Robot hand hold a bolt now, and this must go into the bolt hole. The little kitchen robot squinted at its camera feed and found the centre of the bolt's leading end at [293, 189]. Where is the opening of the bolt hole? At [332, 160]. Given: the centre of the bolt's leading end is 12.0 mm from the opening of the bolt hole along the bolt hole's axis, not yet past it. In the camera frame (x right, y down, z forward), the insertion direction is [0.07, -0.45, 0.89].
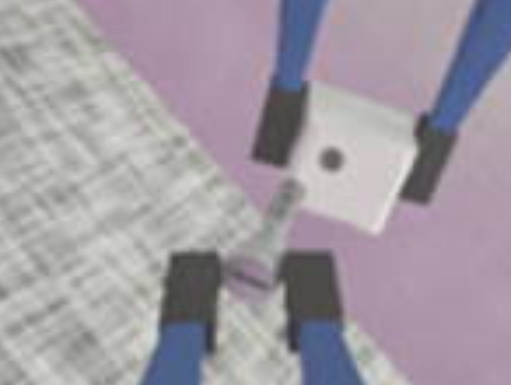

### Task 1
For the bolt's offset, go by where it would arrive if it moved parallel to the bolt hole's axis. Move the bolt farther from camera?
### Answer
No
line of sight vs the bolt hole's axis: 25°
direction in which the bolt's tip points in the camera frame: [0.24, -0.43, 0.87]
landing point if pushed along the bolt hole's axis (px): [295, 166]
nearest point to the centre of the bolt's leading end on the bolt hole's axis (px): [332, 182]
